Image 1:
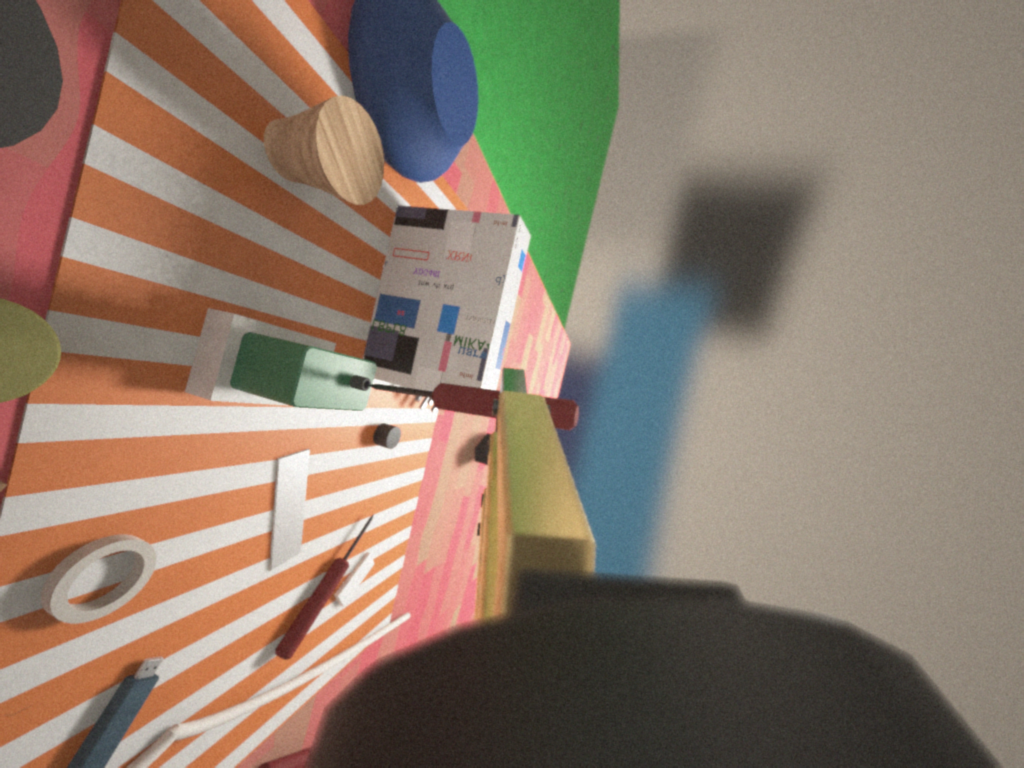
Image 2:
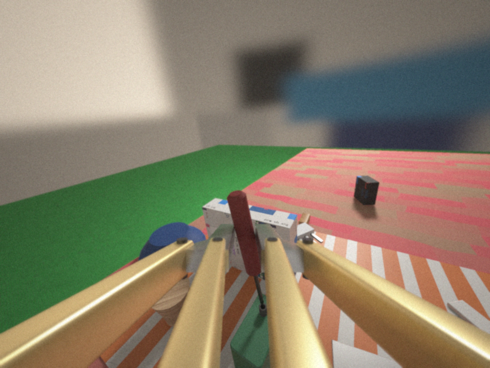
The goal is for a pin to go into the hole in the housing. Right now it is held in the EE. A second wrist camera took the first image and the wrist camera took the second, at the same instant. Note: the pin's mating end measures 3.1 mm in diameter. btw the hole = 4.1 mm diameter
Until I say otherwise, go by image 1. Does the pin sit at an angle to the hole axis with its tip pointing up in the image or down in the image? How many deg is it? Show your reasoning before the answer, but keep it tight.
Tip at [368, 385]
50 mm back along its center line: [460, 398]
If it were straight, that would be at [460, 409]
The difference has a component of 9.7 px up in the image
At about 2.29 px/mm, that's 9.7 / 2.29 = 4.2 mm
Its back end leans asin(4.2 / 50) = 5° that way, so its tip points down in the image
Answer: Down, 5 degrees
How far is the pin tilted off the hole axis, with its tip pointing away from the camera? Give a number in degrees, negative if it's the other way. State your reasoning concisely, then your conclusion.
If it were straight, the pin would be seen about 52° from end-on
It's seen about 49° from end-on
Its back end leans 52 - 49 = 3° toward the camera, so its tip points away from the camera
Answer: +3
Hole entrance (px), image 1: [366, 384]
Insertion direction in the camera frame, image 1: [-0.93, -0.21, 0.30]
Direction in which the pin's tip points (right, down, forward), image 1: [-0.93, -0.12, 0.34]
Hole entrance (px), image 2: [262, 306]
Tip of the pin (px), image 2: [262, 305]
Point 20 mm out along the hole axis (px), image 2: [261, 289]
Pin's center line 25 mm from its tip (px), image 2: [257, 283]
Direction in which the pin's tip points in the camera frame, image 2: [0.20, 0.91, 0.36]
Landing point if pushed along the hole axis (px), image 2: [262, 306]
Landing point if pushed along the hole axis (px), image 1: [366, 384]
